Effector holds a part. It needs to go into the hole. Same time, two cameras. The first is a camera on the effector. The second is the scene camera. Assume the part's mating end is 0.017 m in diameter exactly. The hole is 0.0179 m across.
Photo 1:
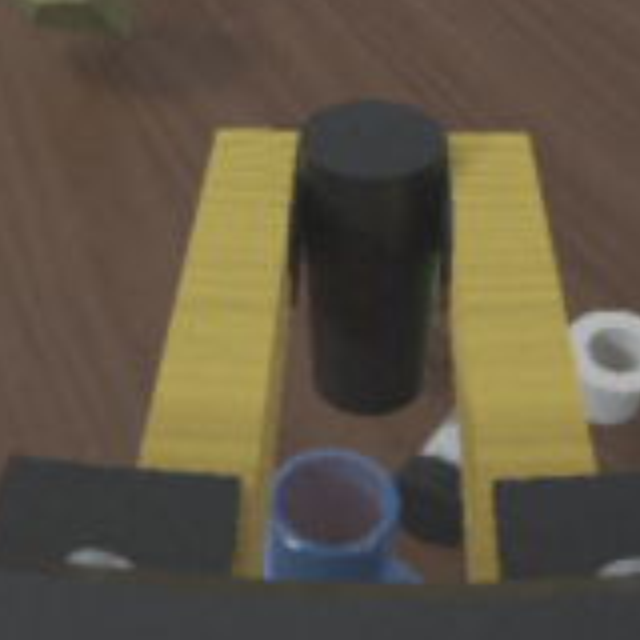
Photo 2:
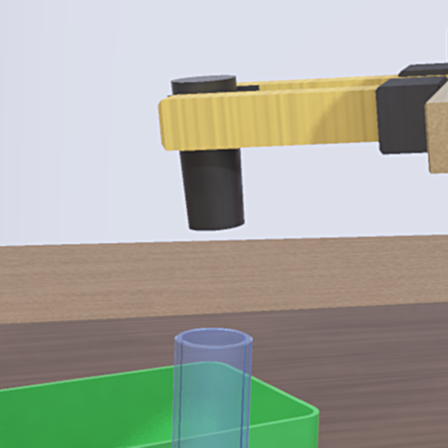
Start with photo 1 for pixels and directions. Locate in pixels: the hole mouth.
[331, 499]
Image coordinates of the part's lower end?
[368, 377]
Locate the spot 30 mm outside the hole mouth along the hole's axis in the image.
[339, 388]
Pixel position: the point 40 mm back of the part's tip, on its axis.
[372, 146]
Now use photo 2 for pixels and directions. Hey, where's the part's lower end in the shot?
[216, 225]
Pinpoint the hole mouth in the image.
[213, 337]
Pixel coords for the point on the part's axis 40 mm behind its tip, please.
[204, 83]
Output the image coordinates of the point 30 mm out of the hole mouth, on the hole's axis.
[217, 232]
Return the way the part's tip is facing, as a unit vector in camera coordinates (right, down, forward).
[0.06, 0.98, 0.18]
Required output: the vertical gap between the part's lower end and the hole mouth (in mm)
31.3 mm
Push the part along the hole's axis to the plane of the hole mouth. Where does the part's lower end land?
[213, 333]
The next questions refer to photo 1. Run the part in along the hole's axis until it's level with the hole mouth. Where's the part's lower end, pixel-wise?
[357, 494]
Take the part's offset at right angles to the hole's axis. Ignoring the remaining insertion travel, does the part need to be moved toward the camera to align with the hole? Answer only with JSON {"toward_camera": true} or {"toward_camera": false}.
{"toward_camera": true}
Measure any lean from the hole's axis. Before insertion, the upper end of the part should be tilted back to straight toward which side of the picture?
Right
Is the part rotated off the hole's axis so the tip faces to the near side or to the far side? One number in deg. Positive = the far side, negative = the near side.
-6
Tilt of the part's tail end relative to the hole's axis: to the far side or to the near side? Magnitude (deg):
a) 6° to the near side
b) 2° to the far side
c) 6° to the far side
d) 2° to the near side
c
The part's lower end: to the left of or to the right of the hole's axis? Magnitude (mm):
right, 3.9 mm
